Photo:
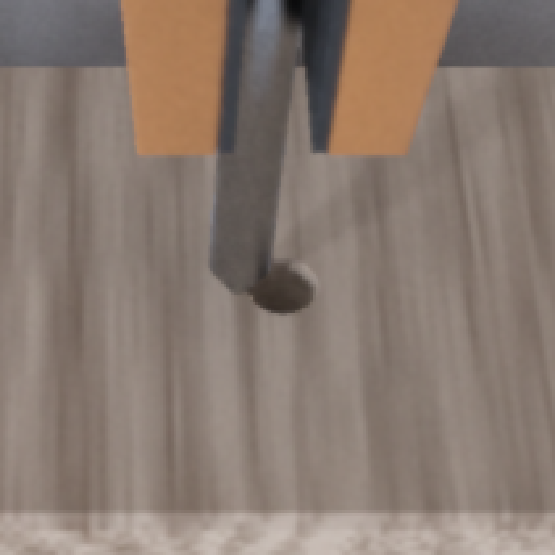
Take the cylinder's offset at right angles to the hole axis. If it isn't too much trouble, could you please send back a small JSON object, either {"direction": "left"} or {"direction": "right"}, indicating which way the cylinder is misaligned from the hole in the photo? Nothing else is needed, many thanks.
{"direction": "left"}
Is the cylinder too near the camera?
Yes
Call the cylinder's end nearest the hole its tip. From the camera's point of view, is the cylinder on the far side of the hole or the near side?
The near side
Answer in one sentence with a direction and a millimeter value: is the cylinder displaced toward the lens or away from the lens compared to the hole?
It is displaced 1 mm toward the lens.
